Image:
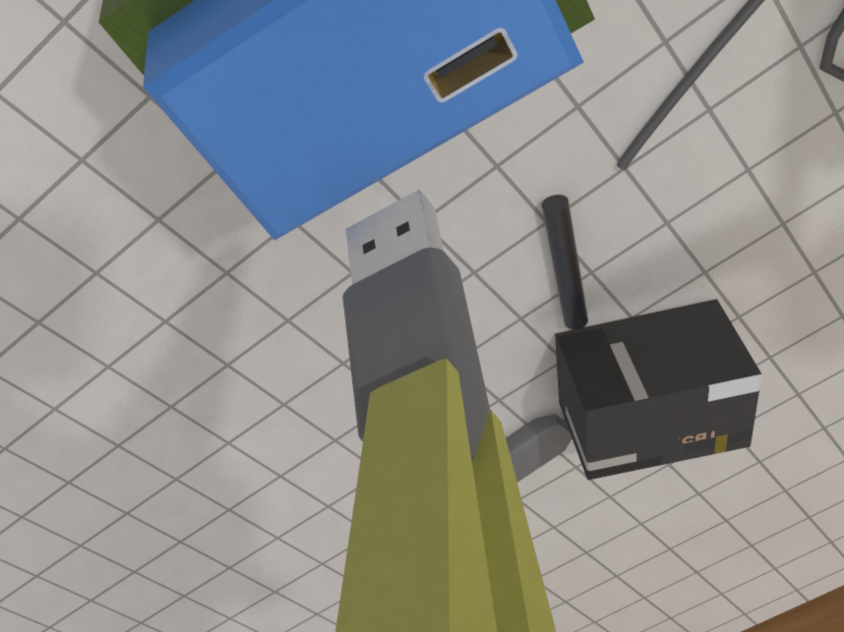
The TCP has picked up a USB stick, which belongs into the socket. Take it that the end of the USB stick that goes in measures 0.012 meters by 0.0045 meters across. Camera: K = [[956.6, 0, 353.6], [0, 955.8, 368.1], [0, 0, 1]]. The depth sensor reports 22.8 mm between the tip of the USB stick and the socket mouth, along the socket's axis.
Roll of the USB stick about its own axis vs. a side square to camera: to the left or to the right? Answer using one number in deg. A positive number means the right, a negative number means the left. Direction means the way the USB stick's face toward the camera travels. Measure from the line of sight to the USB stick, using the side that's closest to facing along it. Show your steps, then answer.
Across its tip, its midline runs from (353, 237) to (427, 197)
Square to the camera, that would run from (346, 225) to (432, 210)
So it's rolled about 24° to the left
So: -24

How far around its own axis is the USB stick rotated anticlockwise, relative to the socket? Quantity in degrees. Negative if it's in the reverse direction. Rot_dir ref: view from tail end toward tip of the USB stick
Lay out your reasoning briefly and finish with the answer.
Across its tip, its midline runs from (353, 237) to (427, 197)
Matched to the socket, that would run from (352, 236) to (428, 199)
So it's rolled about 2° anticlockwise
So: 2

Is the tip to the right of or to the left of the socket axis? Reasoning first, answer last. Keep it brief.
Tip at (389, 217), socket at (470, 65)
Gap along the axis ≈ 22.8 mm
Pushed straight in, it lands at (369, 132)
Its miss has a component of 116.3 px to the left
Scale that way ≈ 6.69 px/mm
Offset = 116.3 / 6.69 = 17.4 mm
So: left

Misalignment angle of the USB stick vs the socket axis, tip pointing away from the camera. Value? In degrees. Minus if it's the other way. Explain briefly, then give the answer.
Tip at (389, 217)
20 mm back along its center line: (408, 329)
If it were straight, that would be at (411, 312)
The difference has a component of 16.2 px further from the camera
At about 6.03 px/mm, that's 16.2 / 6.03 = 2.7 mm
Its tail end leans asin(2.7 / 20) = 8° that way, so its tip points nearer to the camera
So: -8

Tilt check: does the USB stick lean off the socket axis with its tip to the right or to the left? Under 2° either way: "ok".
right

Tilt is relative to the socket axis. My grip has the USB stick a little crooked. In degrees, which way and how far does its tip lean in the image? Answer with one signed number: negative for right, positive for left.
-4°

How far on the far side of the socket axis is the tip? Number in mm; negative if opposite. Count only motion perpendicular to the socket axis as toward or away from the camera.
4.9

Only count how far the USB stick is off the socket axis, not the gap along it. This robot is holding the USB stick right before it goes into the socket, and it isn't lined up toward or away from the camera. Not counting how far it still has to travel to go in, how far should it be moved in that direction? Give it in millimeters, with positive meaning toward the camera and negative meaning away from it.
+4.9 mm

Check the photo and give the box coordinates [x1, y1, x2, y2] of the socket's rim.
[426, 30, 513, 99]

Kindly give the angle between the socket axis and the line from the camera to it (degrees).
29

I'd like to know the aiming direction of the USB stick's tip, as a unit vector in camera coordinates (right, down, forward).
[-0.09, -0.79, 0.61]
